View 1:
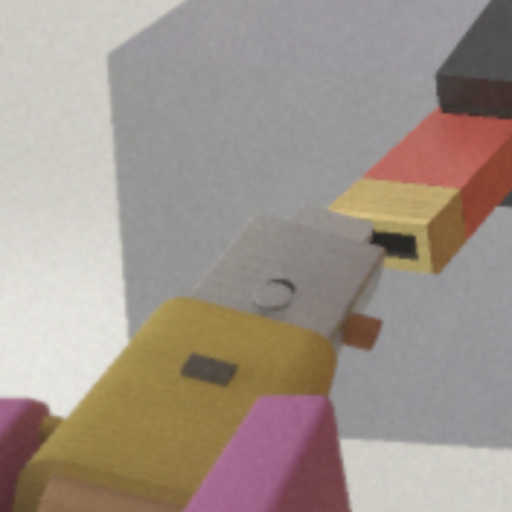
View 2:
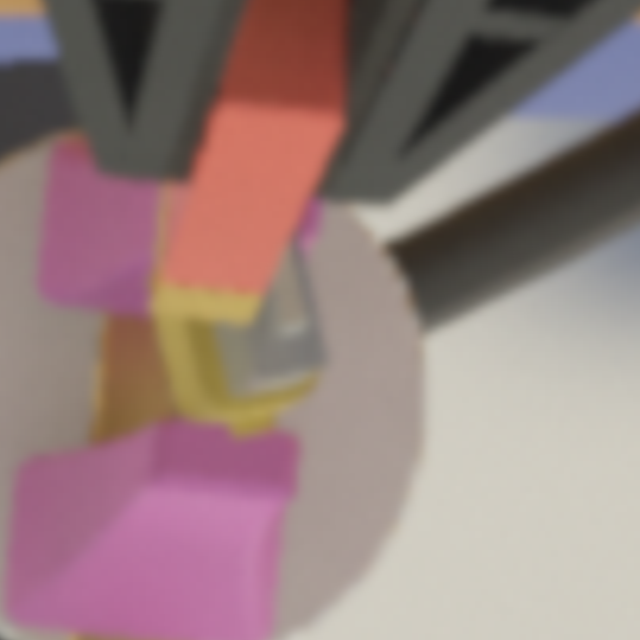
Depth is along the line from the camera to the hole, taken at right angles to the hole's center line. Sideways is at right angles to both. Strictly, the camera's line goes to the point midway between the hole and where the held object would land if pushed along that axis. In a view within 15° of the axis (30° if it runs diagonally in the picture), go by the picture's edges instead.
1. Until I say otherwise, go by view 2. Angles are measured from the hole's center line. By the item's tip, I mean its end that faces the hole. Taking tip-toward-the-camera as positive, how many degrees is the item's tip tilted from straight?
10 degrees
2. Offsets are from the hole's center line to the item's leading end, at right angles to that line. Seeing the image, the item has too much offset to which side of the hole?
The right
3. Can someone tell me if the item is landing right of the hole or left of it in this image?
It's landing right of it.
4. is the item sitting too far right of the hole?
yes
